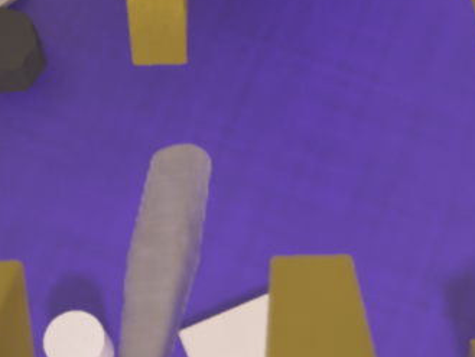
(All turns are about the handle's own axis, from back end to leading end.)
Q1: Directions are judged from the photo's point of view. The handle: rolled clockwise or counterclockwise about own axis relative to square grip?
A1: counterclockwise
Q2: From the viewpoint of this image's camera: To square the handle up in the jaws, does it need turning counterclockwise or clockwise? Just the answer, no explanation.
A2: clockwise
